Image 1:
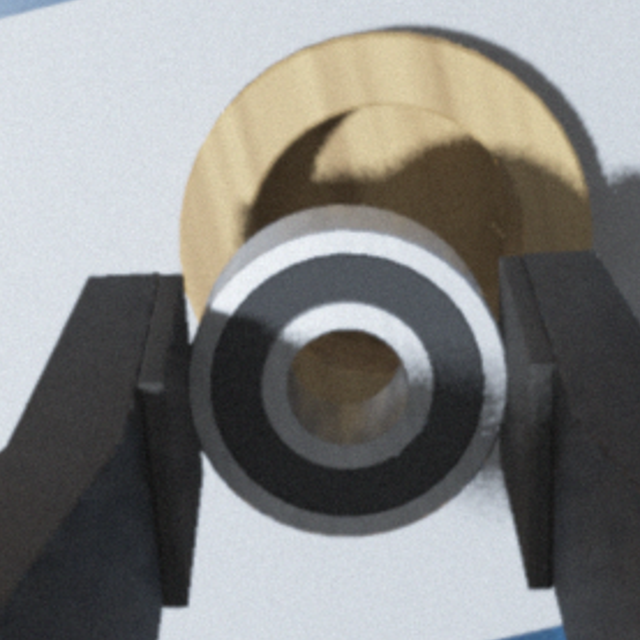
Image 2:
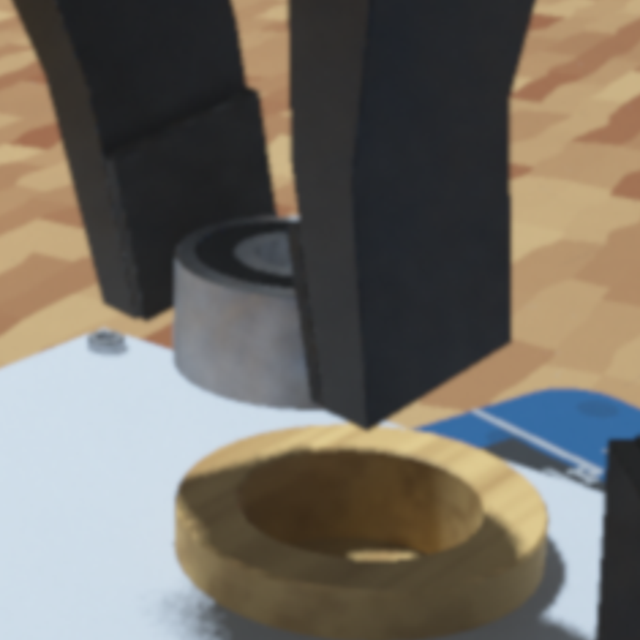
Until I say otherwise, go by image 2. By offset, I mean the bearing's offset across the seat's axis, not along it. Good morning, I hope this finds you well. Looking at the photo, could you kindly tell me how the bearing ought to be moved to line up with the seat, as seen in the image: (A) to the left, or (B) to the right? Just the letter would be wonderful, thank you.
B

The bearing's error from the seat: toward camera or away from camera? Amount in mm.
Toward camera, 1 mm.
